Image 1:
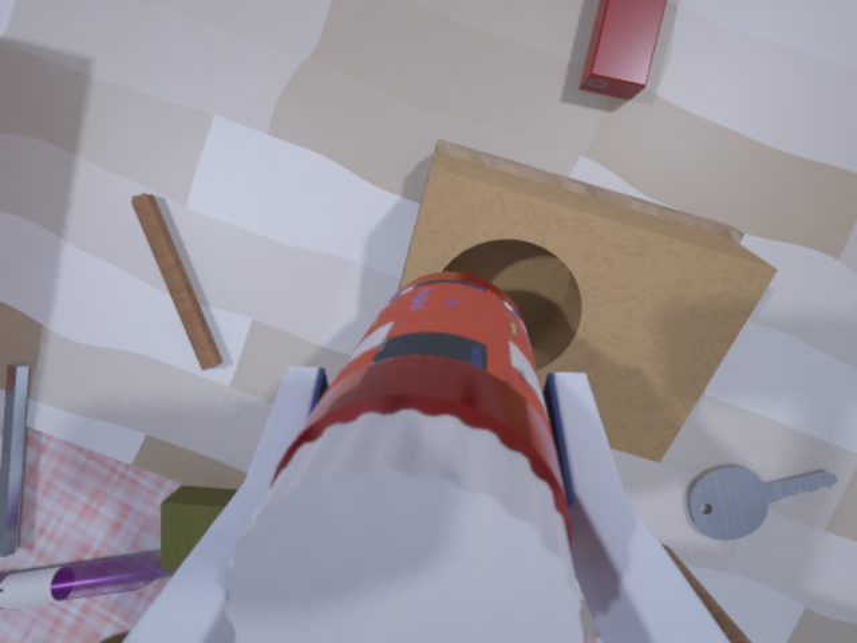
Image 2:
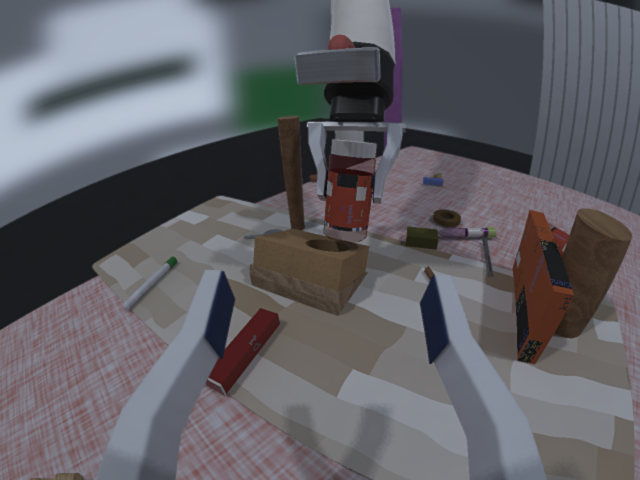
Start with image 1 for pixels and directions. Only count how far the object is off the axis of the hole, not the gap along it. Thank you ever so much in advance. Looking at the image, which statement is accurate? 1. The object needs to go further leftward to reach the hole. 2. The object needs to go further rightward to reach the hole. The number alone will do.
2
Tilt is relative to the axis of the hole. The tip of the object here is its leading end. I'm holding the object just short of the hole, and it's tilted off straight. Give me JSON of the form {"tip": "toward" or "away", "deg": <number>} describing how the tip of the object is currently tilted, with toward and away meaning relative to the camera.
{"tip": "away", "deg": 7}
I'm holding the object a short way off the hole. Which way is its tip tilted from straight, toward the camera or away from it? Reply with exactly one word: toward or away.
away
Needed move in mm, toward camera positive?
5.7 mm
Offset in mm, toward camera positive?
-5.7 mm
